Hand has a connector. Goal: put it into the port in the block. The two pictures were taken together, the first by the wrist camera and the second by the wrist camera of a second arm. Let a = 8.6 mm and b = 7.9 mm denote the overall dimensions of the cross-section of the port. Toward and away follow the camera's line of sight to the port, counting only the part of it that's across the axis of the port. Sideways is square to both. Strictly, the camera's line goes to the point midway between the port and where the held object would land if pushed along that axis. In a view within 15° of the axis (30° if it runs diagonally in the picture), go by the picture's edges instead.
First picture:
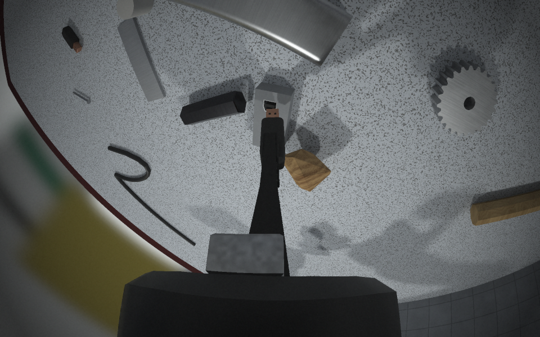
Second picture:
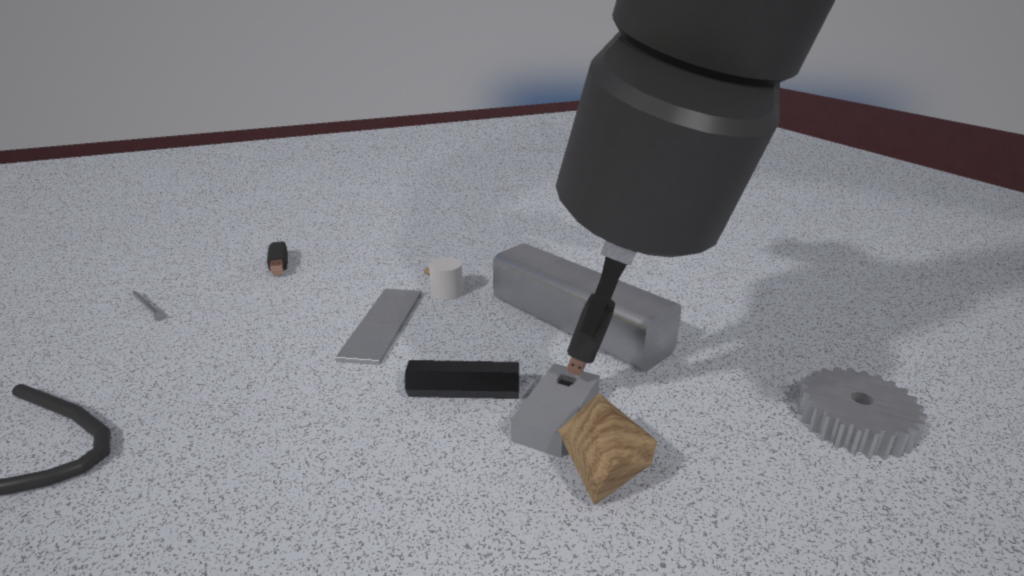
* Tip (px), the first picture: (272, 113)
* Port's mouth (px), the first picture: (269, 106)
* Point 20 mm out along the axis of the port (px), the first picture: (260, 120)
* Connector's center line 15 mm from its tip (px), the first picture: (272, 127)
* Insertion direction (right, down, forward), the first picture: [0.28, -0.66, 0.69]
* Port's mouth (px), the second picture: (566, 380)
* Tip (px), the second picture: (575, 369)
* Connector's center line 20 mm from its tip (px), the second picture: (586, 340)
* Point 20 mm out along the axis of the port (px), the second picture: (567, 346)
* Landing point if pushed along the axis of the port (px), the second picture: (574, 382)
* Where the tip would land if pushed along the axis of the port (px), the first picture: (275, 107)
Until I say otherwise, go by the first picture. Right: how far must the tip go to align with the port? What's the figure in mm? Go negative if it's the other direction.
-4.1
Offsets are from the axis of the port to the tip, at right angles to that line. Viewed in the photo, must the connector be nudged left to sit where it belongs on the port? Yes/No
Yes
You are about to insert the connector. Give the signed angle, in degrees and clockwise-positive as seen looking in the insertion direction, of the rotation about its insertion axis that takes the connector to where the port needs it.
+7°
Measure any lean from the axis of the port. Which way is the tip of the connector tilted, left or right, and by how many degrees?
Left, 17 degrees
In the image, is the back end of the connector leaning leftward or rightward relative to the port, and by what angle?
Rightward, 17°
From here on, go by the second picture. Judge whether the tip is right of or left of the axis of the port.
Right
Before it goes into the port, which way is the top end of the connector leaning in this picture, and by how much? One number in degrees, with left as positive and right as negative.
-13°
